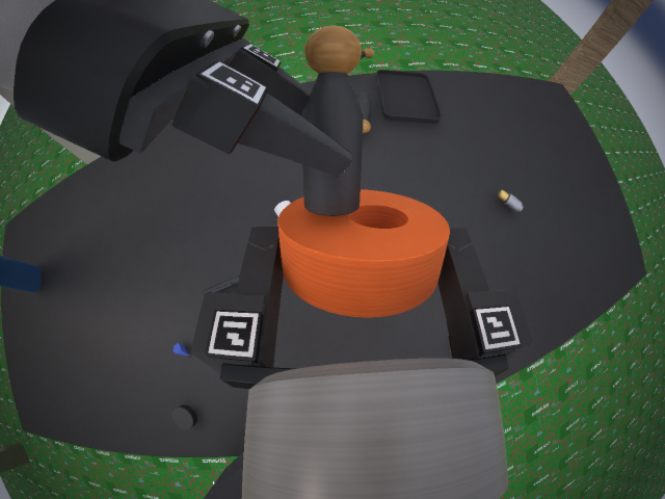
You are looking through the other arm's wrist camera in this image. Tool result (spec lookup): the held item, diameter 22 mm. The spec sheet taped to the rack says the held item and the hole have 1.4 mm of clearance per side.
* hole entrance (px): x=378, y=215
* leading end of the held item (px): x=331, y=205
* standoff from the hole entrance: 4.4 mm
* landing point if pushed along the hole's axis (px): x=331, y=215
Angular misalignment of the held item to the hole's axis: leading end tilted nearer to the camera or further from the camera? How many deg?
0°
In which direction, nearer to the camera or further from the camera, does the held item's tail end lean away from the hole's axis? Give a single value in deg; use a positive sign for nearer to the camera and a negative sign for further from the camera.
0
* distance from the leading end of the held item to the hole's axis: 19.2 mm
